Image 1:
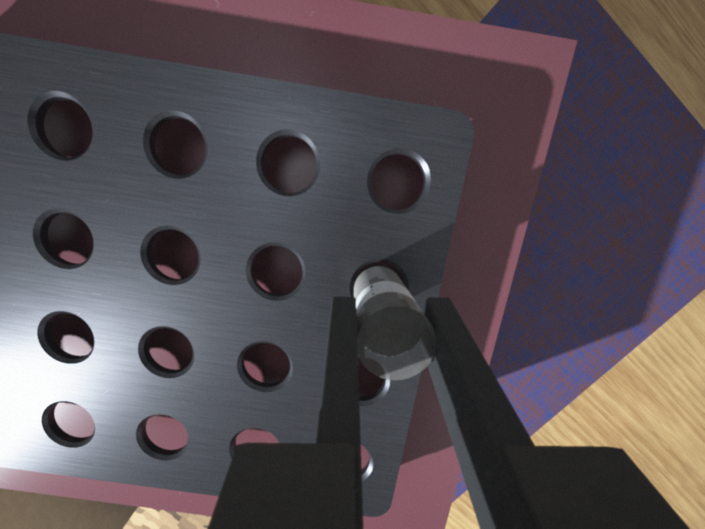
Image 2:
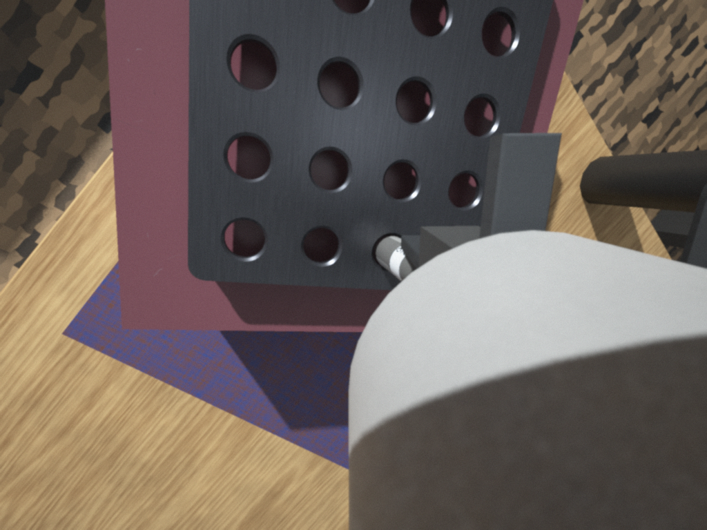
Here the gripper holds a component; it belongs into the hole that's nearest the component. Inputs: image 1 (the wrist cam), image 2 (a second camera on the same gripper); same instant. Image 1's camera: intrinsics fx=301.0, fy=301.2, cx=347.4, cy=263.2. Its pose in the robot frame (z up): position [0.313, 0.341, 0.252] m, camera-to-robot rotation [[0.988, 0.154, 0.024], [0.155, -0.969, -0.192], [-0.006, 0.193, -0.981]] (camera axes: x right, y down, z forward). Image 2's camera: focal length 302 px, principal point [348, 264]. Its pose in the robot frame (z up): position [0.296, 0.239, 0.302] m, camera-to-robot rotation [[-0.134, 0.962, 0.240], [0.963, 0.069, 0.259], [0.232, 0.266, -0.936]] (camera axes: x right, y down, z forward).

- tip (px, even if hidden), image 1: [377, 289]
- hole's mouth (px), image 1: [379, 288]
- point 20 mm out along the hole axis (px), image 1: [384, 304]
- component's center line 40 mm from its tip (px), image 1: [391, 330]
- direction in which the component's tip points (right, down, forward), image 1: [0.00, -0.19, 0.98]
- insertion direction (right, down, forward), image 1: [0.01, -0.19, 0.98]
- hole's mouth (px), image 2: [390, 252]
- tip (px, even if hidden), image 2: [390, 251]
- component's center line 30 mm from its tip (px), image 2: [412, 265]
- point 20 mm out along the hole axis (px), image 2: [403, 260]
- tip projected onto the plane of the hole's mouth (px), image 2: [390, 251]
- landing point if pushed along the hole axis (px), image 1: [377, 288]
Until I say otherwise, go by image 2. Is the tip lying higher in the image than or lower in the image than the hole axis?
higher
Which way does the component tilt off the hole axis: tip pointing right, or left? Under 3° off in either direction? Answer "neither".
neither
